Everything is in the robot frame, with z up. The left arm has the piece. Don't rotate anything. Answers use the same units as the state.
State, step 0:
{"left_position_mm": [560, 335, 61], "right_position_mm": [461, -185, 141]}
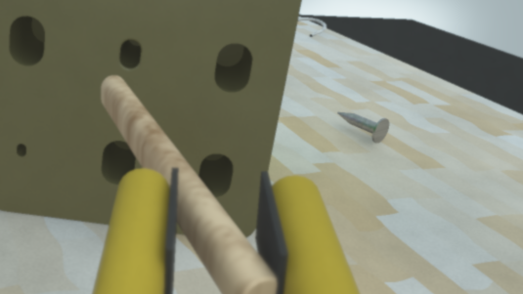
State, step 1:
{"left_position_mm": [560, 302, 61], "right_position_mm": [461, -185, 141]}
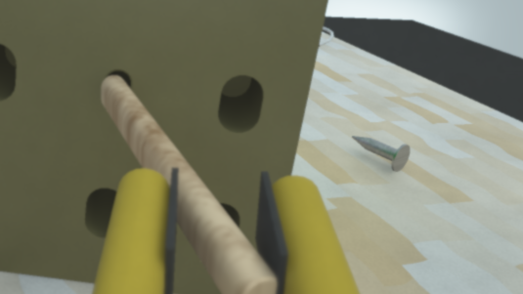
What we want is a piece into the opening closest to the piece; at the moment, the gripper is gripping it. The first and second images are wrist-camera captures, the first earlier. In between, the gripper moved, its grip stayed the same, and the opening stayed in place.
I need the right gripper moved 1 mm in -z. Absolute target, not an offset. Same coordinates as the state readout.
[461, -185, 140]
